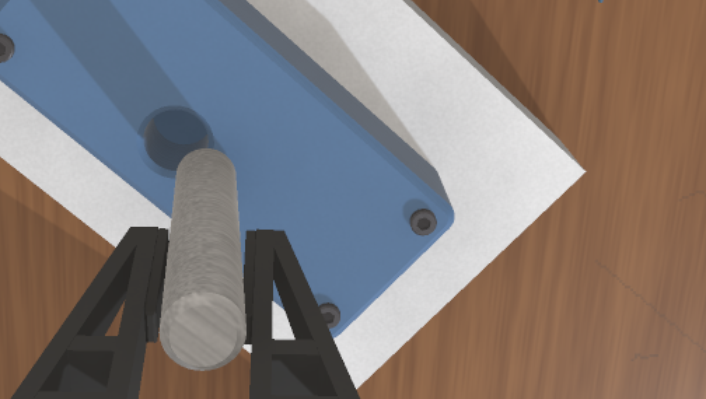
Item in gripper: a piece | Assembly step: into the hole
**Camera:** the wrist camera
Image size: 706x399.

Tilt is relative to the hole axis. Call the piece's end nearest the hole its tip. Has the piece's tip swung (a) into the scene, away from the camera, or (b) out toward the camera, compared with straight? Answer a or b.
a
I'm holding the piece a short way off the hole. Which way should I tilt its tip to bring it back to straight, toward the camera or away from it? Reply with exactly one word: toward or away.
toward
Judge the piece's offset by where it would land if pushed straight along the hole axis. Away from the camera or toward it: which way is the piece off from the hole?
away
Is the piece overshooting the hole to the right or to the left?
right
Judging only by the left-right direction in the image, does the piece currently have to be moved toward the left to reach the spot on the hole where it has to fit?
Yes
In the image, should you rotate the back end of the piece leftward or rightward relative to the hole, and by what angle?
Leftward, 3°
